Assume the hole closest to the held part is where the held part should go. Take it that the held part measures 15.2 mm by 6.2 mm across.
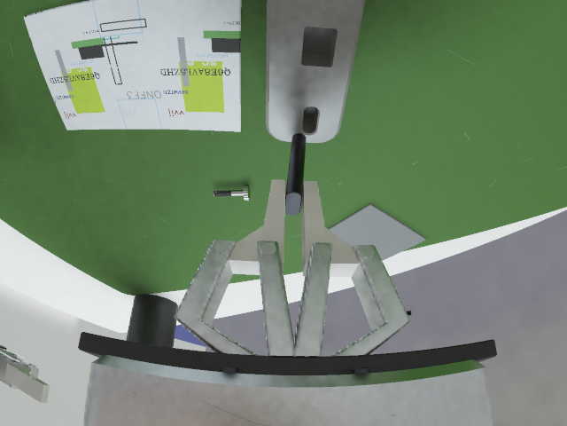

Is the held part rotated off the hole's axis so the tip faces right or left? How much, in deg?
Right, 4°
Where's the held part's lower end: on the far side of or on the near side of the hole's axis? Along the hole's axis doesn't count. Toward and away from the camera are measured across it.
Far side
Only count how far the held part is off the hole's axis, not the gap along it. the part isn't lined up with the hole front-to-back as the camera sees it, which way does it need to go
forward, toward the camera
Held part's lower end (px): (298, 145)
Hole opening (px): (310, 121)
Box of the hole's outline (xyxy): [302, 107, 318, 134]
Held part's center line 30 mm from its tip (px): (293, 198)
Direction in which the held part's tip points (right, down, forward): [0.08, -0.80, 0.59]
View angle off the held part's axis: 43°
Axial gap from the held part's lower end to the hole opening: 7 mm
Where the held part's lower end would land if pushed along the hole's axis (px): (298, 134)
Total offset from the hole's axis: 10 mm
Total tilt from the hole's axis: 4°
